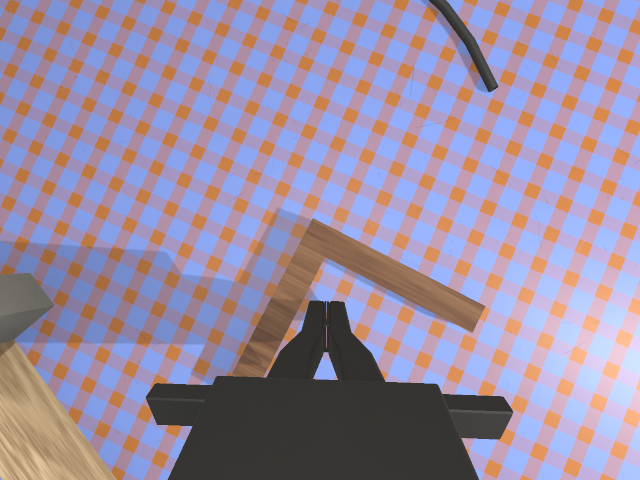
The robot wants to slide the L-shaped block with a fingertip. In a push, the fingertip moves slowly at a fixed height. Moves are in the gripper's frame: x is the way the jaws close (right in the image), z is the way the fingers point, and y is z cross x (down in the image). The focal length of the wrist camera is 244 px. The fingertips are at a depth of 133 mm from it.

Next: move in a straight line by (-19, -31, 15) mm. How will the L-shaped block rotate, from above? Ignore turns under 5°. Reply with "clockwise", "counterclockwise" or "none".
clockwise

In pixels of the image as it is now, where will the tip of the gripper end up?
(292, 249)

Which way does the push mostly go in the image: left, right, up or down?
up

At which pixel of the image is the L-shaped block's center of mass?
(334, 296)

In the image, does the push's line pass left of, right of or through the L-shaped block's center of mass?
Left of it
